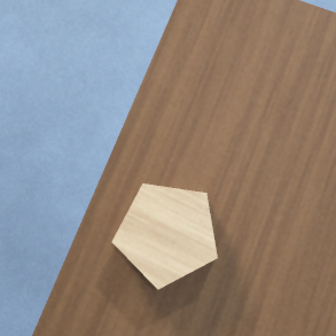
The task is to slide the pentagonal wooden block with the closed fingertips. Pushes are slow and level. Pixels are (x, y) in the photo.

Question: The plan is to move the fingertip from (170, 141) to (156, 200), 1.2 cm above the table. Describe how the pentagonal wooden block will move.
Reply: It slides, and turns counterclockwise by about 10° (seen from above).
